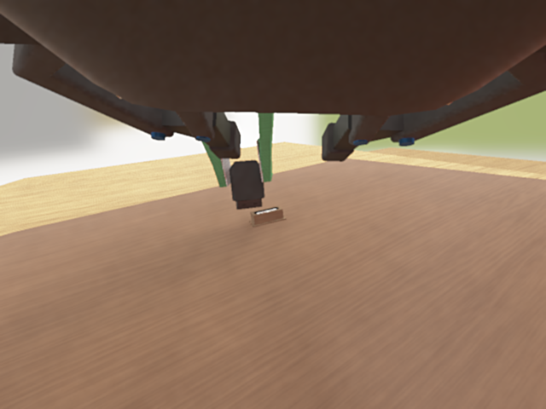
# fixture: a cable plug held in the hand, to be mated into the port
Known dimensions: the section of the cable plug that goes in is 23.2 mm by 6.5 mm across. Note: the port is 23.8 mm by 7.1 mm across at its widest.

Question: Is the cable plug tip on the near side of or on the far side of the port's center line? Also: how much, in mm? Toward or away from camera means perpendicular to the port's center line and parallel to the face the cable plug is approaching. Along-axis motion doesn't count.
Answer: Can't tell exactly from this view: somewhere between 8 mm to the near side and 3 mm to the far side. I'd look again from closer, or from another side.

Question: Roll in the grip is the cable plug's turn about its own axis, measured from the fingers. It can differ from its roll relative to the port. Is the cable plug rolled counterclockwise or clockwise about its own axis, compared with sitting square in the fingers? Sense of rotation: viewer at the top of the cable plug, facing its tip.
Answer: Counterclockwise

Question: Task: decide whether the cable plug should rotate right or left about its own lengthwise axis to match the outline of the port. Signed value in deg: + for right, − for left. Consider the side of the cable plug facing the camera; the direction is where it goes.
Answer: 7
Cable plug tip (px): (249,207)
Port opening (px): (266,210)
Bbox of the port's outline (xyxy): [253, 207, 278, 213]
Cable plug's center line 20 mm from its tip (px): (247,185)
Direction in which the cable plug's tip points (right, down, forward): [0.06, 0.96, 0.28]
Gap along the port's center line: 6 mm
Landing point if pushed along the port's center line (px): (250,214)
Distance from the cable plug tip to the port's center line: 15 mm
